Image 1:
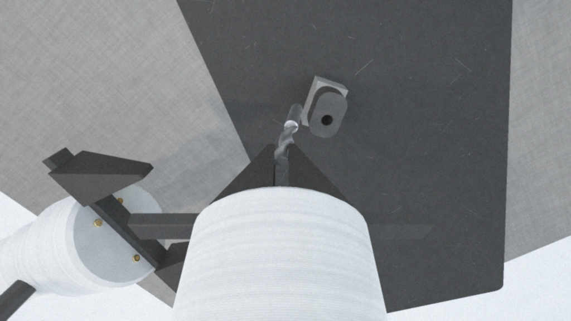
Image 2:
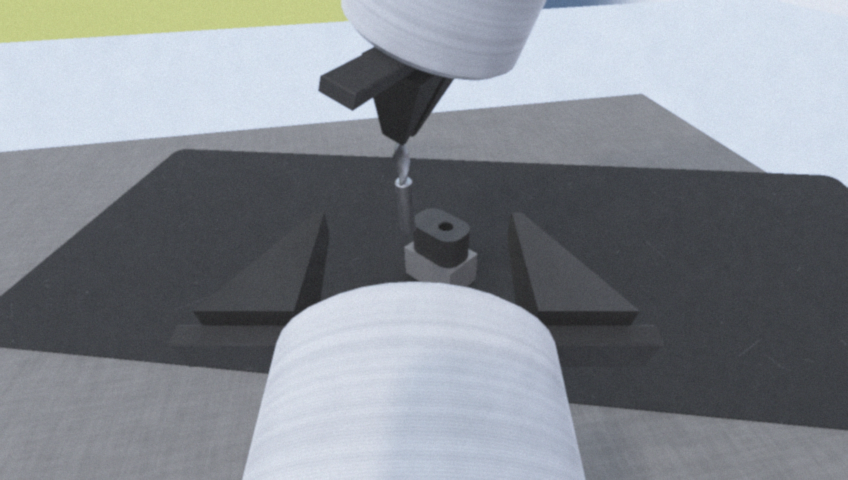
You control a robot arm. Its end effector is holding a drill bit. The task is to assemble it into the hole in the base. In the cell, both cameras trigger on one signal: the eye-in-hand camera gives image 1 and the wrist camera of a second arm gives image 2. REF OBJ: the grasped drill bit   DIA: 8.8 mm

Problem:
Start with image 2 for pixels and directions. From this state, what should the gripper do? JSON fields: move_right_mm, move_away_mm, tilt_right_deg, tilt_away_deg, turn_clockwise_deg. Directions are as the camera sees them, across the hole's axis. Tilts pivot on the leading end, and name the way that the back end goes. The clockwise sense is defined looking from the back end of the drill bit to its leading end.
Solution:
{"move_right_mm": 22.4, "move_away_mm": 16.4, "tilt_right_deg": 2, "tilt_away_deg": 8, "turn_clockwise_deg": 0}
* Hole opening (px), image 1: [327, 120]
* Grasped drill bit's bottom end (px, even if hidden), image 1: [296, 108]
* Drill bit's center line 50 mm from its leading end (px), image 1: [287, 136]
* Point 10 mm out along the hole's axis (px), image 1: [328, 124]
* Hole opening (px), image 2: [446, 226]
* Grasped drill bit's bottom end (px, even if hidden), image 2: [408, 229]
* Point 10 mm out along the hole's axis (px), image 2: [446, 212]
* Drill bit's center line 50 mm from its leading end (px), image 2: [400, 158]
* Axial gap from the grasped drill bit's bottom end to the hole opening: 10.5 mm
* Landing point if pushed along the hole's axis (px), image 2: [409, 243]
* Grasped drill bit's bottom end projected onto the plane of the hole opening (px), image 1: [296, 104]
